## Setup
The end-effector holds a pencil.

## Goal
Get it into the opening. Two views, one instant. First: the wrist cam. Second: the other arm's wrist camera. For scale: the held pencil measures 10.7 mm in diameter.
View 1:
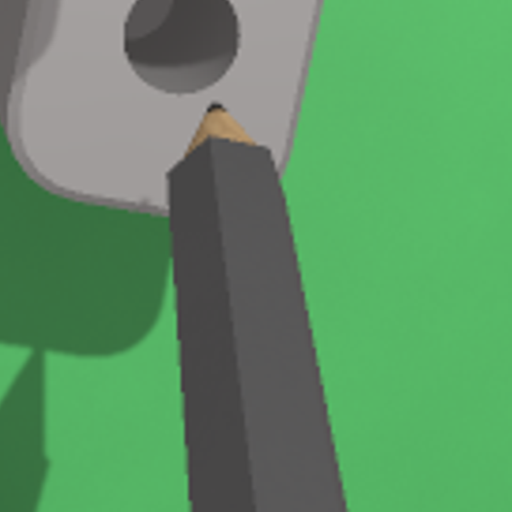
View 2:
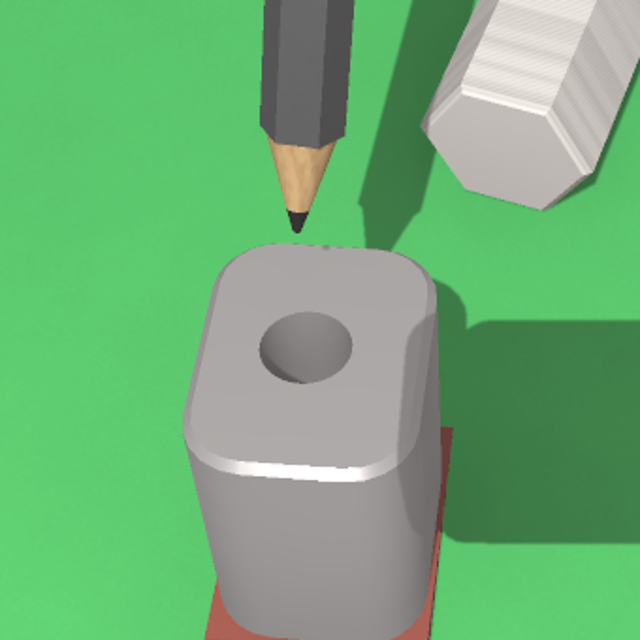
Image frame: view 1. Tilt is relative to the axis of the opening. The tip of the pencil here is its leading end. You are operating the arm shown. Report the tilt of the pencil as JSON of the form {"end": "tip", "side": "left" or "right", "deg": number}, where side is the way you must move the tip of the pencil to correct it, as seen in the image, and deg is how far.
{"end": "tip", "side": "left", "deg": 8}
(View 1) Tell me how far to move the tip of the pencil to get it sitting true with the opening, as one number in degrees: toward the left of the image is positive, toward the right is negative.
8°
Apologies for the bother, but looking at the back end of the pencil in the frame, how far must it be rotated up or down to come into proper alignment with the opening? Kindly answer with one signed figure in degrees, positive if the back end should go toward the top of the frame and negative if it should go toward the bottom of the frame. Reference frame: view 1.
+18°
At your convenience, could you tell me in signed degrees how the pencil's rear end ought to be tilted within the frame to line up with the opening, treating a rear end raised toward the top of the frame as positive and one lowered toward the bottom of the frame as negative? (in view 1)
+18°
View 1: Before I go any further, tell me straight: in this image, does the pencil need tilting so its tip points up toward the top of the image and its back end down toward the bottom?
No
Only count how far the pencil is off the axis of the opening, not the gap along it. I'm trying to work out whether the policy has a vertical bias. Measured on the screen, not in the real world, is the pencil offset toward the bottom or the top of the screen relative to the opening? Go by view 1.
Bottom
